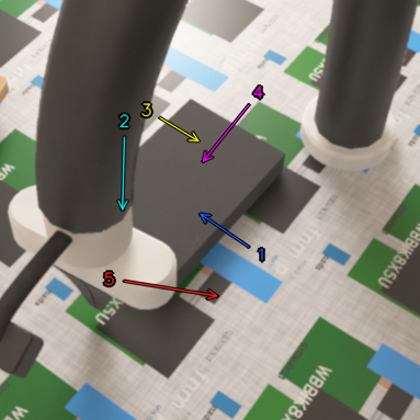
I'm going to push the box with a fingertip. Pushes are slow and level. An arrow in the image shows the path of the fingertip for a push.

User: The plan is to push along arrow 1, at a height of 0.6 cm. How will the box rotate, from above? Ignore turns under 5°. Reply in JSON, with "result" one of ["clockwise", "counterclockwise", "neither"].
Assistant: {"result": "neither"}
